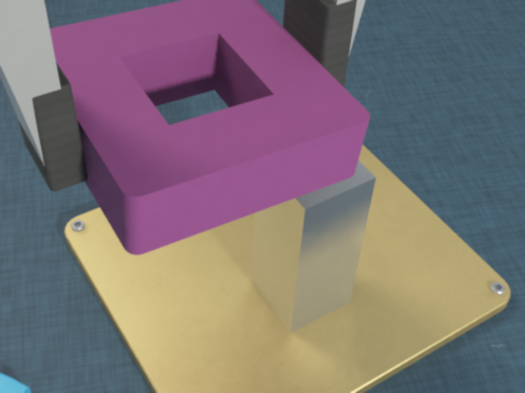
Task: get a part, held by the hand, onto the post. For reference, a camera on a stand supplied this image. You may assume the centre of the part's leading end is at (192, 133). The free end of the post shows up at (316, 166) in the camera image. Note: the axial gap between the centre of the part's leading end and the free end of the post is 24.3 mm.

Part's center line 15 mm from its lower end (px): (195, 84)
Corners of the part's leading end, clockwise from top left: (32, 93), (237, 42), (359, 175), (130, 259)
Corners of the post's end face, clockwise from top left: (257, 155), (325, 127), (376, 177), (305, 209)
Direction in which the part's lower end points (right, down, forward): [-0.11, 0.69, 0.71]
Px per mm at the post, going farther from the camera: 2.5
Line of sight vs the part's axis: 49°
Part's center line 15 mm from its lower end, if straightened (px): (190, 84)
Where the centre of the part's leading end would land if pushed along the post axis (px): (195, 202)
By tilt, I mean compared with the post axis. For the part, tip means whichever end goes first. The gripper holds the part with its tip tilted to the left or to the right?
The tip is tilted to the left.
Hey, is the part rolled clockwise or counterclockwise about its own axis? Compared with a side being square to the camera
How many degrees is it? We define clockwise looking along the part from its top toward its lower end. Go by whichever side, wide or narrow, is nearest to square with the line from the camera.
Counterclockwise, 29°
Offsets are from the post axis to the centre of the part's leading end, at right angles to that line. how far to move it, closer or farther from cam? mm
farther, 16.0 mm
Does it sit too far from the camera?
No.
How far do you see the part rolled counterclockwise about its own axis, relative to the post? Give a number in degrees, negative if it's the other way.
-1
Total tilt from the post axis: 4°
